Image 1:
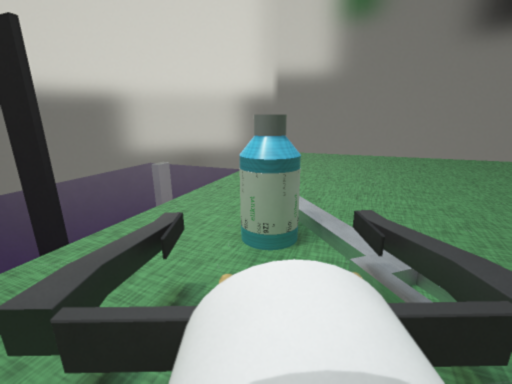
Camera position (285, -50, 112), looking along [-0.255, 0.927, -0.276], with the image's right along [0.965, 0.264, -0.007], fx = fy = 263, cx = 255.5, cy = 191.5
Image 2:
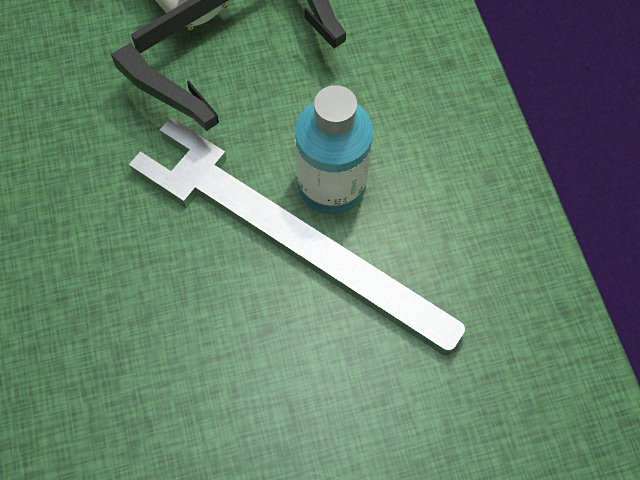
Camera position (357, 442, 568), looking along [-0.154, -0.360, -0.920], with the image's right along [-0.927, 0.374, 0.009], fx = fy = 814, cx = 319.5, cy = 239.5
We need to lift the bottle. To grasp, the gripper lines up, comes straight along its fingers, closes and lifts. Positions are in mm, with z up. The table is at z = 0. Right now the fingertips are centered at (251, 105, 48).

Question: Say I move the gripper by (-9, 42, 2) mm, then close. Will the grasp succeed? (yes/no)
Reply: no
